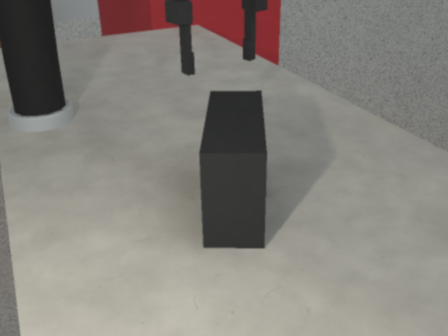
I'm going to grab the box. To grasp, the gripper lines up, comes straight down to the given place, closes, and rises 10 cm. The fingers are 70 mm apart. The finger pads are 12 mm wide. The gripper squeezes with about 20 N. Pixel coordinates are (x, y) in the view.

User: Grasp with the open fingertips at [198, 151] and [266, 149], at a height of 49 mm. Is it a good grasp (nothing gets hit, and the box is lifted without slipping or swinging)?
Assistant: Yes
